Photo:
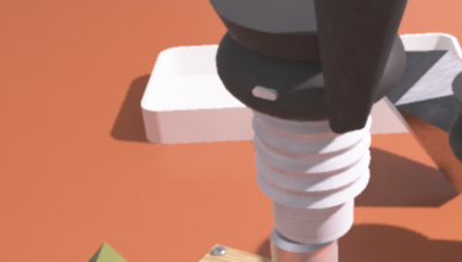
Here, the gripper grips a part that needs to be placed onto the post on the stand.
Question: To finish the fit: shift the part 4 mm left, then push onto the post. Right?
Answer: No. Tilt the part's rear end 6° farther from the camera, pivoting on its bottom. Then make that move, and slide it straight on.

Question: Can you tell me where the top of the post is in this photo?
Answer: [303, 228]

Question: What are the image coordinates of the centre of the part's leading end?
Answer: [313, 218]

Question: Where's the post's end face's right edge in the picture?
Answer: [331, 226]

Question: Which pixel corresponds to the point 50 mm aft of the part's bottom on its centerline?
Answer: [310, 96]

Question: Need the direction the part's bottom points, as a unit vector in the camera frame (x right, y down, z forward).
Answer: [0.04, 0.76, 0.65]

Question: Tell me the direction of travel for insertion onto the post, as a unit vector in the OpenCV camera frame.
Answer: [0.06, 0.83, 0.56]

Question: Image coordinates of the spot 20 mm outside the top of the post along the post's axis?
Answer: [300, 180]

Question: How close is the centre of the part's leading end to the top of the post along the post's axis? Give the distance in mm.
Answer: 4 mm

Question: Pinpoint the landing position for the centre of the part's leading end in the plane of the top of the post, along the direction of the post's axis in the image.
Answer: [313, 227]
